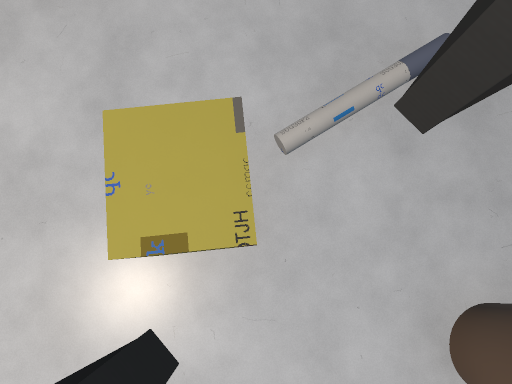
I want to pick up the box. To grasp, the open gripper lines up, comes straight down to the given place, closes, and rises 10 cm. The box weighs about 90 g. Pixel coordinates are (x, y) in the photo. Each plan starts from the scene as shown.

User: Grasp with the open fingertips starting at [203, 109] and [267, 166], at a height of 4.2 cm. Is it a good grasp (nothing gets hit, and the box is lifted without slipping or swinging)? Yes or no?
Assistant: No

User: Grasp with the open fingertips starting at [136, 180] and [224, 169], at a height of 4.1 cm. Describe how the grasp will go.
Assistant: A finger hits the box on the way in.
